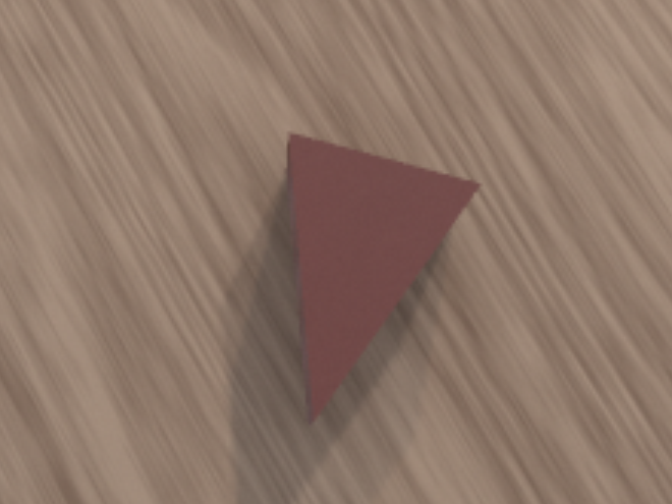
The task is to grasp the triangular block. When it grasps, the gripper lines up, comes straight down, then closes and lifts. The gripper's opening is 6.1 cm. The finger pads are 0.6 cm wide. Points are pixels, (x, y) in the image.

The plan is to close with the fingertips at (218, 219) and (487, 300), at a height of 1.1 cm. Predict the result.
It's held firmly, and lifts cleanly.
